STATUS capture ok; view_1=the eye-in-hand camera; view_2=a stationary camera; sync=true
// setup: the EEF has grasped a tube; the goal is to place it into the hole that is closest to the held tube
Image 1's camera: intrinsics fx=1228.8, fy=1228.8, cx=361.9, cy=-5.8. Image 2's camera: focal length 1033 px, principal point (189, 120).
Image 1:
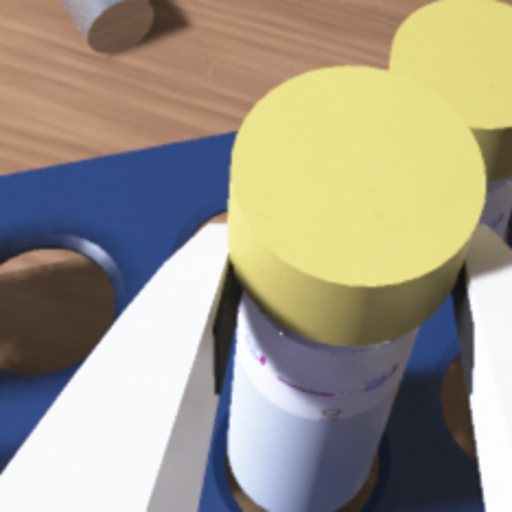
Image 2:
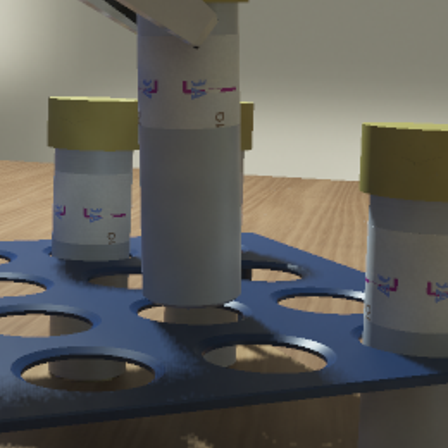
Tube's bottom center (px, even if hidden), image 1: (301, 445)
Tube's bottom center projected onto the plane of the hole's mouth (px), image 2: (191, 308)
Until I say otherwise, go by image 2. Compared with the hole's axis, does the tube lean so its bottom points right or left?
Right
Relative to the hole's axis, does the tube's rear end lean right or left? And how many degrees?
3 degrees left
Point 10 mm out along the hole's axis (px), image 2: (192, 265)
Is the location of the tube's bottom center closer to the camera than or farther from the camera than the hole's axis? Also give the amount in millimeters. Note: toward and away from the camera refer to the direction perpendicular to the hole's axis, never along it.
0 mm
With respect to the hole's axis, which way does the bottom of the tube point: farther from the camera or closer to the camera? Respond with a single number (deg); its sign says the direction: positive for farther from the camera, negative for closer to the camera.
3
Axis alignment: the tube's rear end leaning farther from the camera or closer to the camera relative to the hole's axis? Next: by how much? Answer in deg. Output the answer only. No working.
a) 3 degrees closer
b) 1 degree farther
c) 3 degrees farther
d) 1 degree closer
a
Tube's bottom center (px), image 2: (191, 295)
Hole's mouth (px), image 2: (190, 309)
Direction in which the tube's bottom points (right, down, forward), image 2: [0.01, 0.99, 0.11]
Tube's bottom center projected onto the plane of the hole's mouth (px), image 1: (300, 453)
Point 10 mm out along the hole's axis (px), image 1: (304, 426)
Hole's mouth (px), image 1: (302, 454)
